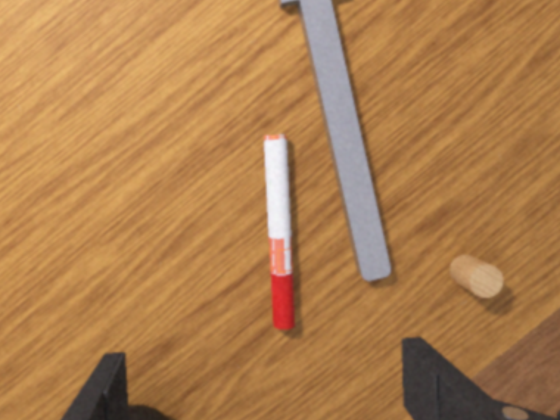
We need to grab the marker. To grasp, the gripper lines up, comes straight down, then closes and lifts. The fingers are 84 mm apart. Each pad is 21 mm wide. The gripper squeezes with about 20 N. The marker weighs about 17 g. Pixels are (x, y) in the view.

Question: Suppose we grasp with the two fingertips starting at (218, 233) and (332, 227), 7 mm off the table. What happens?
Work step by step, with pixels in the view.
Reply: Way in: clear.
The fingers overlap it by 9 mm from their tips.
Width at the pads: 15 mm
Once gripped, the pads press on it head-on.
Weight: about 17 g
Center of mass: (279, 231), 1 mm horizontally from the middle of where it's gripped
The pads can hold that.
Answer: It's held firmly, and lifts cleanly.
